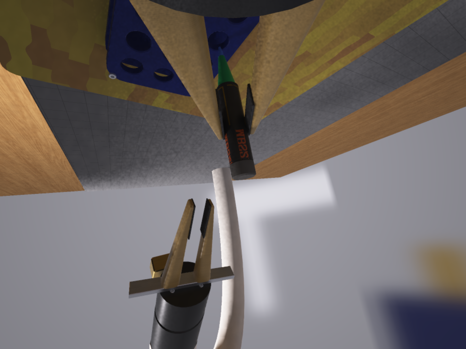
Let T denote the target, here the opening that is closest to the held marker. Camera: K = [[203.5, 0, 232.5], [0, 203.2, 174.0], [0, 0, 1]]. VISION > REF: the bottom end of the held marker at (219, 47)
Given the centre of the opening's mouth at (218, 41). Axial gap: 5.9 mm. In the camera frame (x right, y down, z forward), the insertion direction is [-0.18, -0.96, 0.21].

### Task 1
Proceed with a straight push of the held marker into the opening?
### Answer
Yes. It's lined up and straight, so push it straight in.
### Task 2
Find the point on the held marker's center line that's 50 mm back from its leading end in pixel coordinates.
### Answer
(229, 100)
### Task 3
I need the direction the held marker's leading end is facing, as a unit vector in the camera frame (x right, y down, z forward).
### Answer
[-0.17, -0.96, 0.21]
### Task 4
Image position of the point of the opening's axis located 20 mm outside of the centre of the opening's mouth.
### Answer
(222, 61)
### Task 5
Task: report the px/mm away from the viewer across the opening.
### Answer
1.0
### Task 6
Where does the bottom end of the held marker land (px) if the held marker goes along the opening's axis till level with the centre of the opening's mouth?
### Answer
(218, 41)
